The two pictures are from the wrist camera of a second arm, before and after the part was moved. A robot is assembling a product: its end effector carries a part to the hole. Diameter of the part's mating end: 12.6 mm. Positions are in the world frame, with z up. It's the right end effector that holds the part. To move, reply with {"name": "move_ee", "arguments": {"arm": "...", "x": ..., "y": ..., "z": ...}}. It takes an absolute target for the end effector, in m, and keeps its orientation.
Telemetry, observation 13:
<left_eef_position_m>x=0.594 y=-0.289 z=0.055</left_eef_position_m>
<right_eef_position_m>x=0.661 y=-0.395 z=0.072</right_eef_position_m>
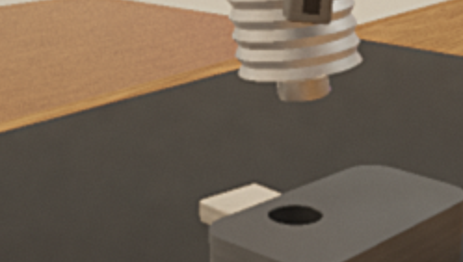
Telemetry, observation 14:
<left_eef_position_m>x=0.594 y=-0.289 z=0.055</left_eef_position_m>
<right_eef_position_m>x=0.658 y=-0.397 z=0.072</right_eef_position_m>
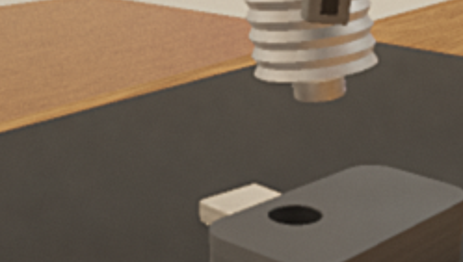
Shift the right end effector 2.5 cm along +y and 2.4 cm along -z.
{"name": "move_ee", "arguments": {"arm": "right", "x": 0.658, "y": -0.372, "z": 0.048}}
